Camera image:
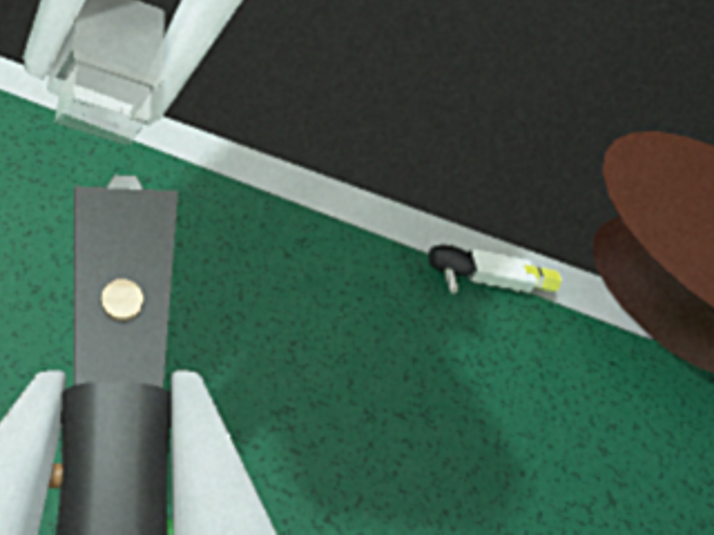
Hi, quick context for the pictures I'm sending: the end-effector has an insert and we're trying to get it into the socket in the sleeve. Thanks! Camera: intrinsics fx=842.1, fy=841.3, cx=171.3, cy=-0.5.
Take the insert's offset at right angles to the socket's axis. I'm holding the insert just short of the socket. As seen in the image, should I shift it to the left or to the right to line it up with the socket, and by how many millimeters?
To the left, 4 mm

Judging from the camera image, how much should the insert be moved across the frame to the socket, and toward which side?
4 mm toward the left

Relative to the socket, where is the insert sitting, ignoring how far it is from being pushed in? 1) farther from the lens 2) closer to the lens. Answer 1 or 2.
1

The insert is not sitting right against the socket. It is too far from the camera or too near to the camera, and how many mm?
Too far from the camera, by 7 mm.

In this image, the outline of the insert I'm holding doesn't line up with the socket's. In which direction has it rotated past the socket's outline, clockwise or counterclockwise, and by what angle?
Counterclockwise, 22°.

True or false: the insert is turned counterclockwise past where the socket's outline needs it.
True
